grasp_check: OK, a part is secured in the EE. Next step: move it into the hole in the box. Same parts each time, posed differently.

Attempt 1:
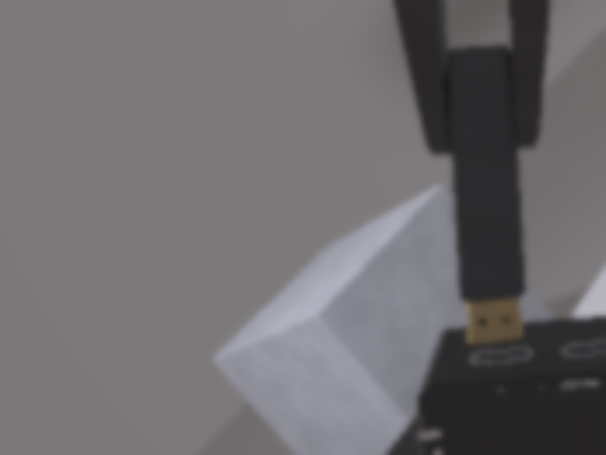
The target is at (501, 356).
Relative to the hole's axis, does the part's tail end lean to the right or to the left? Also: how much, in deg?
0°
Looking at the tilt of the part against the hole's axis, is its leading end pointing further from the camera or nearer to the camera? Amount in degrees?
0°
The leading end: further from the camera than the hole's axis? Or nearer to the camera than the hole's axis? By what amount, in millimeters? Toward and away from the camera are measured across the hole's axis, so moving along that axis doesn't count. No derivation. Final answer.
Nearer, 2.7 mm
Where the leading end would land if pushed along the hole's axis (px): (497, 364)

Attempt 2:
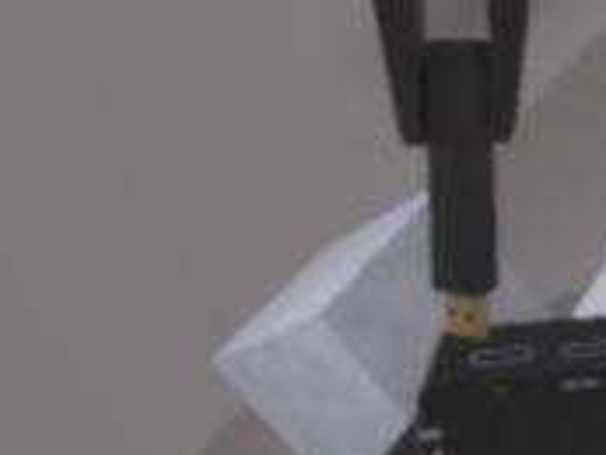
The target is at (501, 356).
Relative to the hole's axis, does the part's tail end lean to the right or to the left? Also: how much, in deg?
Right, 1°
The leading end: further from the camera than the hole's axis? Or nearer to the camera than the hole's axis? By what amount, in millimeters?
Nearer, 2.5 mm
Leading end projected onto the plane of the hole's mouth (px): (468, 367)

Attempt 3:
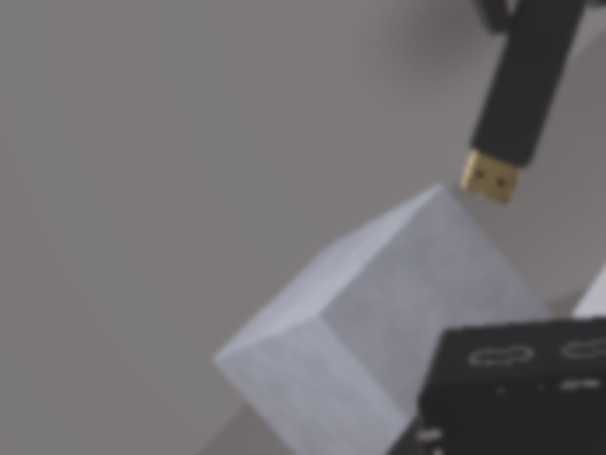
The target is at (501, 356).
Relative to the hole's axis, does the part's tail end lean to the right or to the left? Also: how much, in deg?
Right, 21°
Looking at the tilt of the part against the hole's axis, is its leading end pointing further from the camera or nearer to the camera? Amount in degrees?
Further, 9°
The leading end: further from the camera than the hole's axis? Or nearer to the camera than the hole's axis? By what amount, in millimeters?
Further, 1.1 mm
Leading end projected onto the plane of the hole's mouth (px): (495, 353)
